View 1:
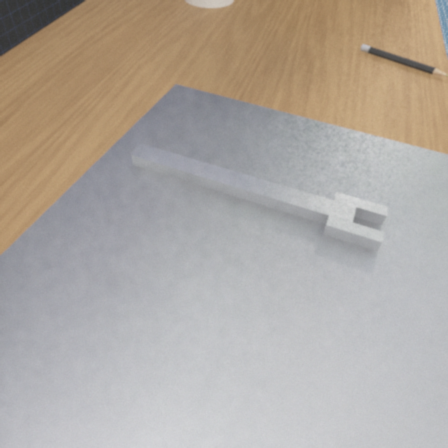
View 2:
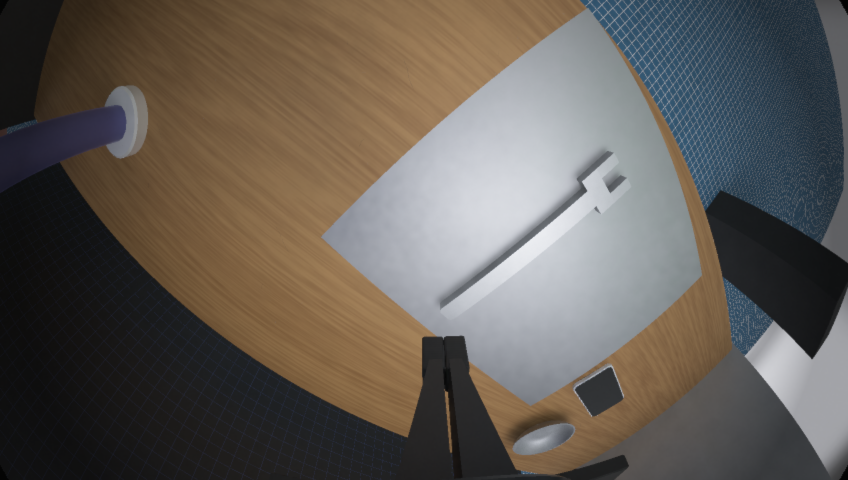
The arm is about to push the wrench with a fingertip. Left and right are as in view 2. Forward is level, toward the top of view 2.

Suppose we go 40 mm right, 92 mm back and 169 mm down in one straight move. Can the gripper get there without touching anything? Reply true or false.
false
